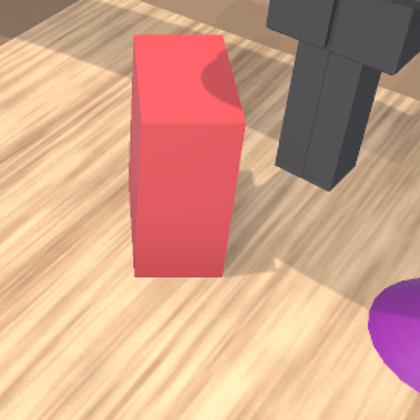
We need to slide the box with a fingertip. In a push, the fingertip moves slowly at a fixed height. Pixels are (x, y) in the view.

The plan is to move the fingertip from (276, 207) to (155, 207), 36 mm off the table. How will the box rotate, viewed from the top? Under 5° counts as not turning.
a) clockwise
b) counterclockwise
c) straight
a
